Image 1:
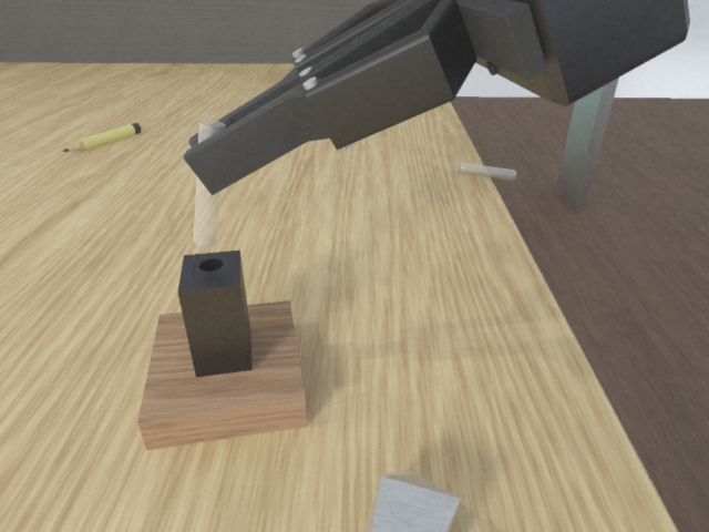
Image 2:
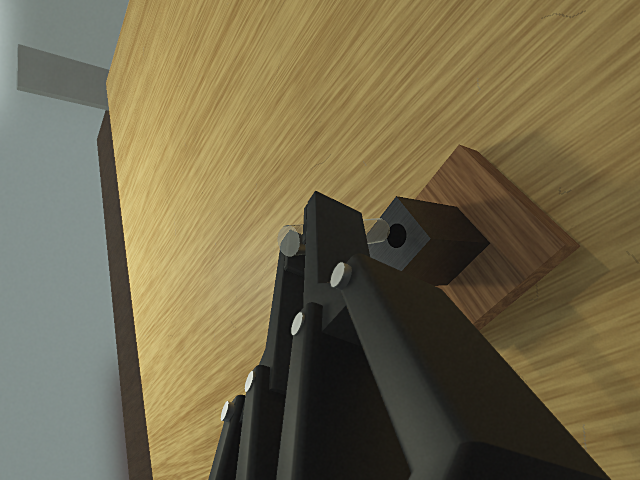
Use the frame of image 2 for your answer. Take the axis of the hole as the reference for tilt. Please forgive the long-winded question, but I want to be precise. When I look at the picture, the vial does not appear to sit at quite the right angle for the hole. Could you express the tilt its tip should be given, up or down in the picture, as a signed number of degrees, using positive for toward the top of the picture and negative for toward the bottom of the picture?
-6°
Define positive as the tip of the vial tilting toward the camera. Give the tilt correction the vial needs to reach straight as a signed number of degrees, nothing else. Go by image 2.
9
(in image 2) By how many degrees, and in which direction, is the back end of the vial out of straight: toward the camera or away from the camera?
9°, toward the camera
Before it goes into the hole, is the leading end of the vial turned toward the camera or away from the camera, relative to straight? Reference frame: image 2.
away
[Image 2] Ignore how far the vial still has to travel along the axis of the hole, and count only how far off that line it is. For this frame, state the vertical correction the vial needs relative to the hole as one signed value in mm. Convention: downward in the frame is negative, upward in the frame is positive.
-1.6 mm
